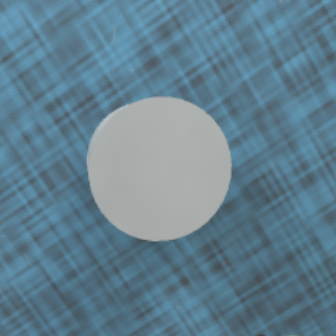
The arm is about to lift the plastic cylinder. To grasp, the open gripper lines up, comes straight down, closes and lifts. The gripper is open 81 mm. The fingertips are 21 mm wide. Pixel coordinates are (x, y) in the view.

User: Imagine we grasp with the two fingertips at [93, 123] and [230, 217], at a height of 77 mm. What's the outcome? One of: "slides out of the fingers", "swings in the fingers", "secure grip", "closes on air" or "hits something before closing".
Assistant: secure grip
